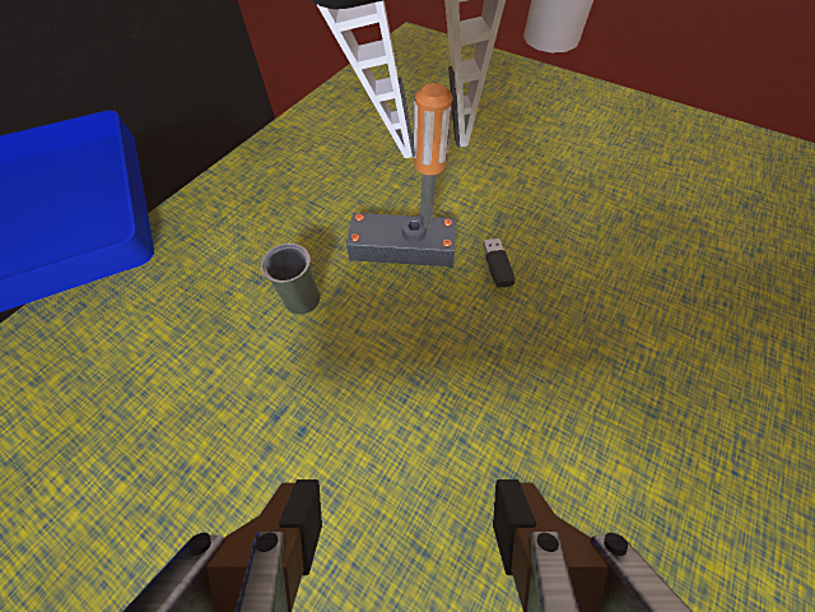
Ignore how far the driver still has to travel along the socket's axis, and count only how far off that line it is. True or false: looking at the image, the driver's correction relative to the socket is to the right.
False
